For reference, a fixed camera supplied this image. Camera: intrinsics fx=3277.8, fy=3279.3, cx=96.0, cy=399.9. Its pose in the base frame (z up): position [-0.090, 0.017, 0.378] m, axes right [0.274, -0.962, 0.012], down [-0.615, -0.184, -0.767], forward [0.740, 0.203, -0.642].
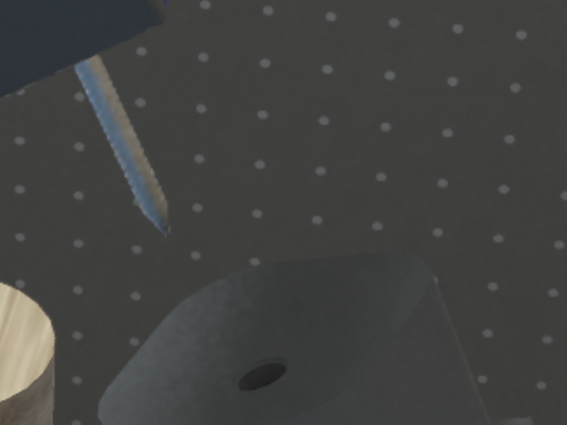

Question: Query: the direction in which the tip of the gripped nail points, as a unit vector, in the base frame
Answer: [0.17, -0.32, -0.93]
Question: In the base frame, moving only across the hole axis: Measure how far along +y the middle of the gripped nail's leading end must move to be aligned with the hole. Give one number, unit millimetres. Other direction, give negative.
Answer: -3
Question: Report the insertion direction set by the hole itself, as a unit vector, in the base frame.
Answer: [-0.09, -0.42, -0.90]
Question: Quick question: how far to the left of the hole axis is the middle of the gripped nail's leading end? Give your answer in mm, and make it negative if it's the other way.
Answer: 3
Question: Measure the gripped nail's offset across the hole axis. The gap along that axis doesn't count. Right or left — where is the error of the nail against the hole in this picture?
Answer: Left
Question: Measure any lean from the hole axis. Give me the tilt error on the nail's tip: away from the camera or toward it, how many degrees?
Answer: Away from the camera, 16°
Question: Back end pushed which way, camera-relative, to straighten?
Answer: Away from the camera.
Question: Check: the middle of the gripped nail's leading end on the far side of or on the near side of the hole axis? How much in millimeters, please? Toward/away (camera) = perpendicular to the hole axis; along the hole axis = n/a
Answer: 1 mm to the far side
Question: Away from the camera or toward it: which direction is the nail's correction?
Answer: Toward the camera.
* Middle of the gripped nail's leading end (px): (167, 234)
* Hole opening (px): (260, 373)
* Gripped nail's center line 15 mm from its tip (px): (120, 133)
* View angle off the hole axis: 64°
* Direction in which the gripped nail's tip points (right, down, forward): [0.34, 0.67, 0.66]
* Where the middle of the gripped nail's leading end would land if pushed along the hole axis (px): (230, 380)
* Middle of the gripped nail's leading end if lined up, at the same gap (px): (198, 227)
